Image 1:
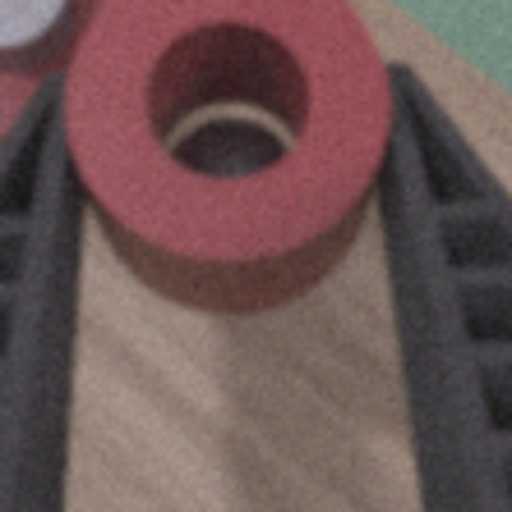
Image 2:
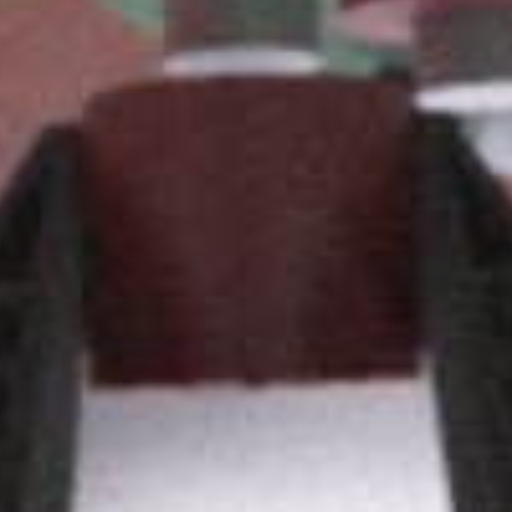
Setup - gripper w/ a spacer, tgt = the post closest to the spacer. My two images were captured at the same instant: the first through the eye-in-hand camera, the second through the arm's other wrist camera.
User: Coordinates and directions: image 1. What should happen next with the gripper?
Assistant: It's lined up and straight, so push it straight on.
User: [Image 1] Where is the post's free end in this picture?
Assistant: [231, 181]
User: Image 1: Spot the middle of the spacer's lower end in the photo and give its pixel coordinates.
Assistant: [230, 173]
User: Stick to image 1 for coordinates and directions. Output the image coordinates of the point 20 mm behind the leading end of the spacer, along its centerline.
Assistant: [227, 99]
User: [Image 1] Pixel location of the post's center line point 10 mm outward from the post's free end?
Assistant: [230, 148]
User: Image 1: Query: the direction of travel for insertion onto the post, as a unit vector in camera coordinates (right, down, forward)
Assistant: [0.03, 0.45, 0.89]
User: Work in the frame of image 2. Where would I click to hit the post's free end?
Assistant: [242, 64]
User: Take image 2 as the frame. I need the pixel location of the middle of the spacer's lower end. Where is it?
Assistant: [245, 99]
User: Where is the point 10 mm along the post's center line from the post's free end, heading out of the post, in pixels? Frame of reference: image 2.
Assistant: [248, 204]
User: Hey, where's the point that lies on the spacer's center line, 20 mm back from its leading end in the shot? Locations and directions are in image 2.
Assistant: [256, 388]
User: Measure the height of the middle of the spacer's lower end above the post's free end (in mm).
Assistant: 2.5 mm
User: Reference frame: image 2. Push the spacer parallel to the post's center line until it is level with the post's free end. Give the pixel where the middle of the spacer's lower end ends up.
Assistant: [244, 64]
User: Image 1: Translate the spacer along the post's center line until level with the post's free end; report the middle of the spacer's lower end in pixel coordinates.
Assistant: [230, 181]
